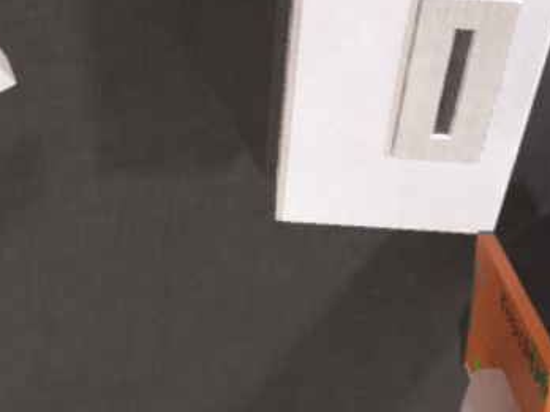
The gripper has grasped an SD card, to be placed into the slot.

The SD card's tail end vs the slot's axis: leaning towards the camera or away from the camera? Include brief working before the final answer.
If it were straight, the SD card would be seen about 54° from end-on
It's seen about 37° from end-on
Its tail end leans 54 - 37 = 17° towards the camera, so its leading end points away from the camera
Answer: Towards

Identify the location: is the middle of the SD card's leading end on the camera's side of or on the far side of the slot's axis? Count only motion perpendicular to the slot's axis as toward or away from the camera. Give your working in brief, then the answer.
Leading end at [477, 299], slot at [452, 86]
Gap along the axis ≈ 38.7 mm
Pushed straight in, it lands at [445, 125]
Its miss has a component of 37.2 px away from the camera
Scale that way ≈ 4.05 px/mm
Offset = 37.2 / 4.05 = 9.2 mm
Answer: Far side

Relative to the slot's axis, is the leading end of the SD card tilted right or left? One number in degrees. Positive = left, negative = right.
9

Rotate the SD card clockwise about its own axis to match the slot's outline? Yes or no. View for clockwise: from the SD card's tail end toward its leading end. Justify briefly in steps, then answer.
Across its leading end, its midline runs from [470, 299] to [484, 299]
Matched to the slot, that would run from [470, 298] to [484, 299]
So it's rolled about 2° counterclockwise
Answer: Yes

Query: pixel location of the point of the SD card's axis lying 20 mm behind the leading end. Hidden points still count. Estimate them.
[517, 387]

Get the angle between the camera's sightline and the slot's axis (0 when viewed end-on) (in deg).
41°

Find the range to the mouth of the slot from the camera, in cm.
17.0 cm

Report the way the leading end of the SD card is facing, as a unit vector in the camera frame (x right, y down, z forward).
[0.00, -0.31, 0.95]
